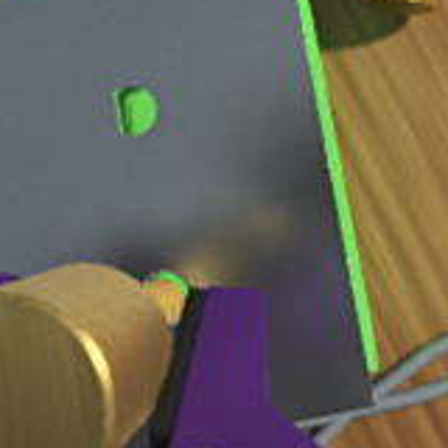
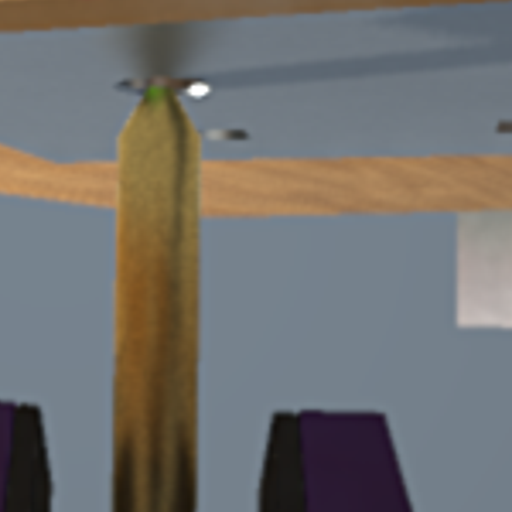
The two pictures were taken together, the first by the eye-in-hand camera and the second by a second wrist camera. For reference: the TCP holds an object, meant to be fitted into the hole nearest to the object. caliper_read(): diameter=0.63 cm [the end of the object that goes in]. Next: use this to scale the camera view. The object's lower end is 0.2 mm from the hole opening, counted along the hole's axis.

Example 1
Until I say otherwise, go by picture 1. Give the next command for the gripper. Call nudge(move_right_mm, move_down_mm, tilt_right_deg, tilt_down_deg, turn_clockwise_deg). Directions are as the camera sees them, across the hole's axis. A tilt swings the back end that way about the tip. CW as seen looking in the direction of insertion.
nudge(-0.2, 0.0, 0, 0, 0)

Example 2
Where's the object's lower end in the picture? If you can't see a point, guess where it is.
[165, 299]

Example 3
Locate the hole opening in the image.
[164, 298]

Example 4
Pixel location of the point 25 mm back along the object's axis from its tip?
[118, 330]

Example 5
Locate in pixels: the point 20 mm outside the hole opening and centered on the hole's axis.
[128, 322]

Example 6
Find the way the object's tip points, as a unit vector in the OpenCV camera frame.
[-0.01, 0.07, 1.00]

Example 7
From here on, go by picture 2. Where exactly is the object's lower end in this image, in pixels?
[160, 89]

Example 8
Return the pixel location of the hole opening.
[162, 87]

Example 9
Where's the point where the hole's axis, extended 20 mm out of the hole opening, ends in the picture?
[158, 353]

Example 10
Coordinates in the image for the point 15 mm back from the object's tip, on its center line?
[157, 287]

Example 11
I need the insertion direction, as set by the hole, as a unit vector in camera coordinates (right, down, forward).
[0.02, -1.00, 0.08]

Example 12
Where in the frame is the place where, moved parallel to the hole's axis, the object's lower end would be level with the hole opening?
[160, 87]

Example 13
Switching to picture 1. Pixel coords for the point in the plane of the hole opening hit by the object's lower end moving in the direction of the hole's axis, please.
[166, 298]
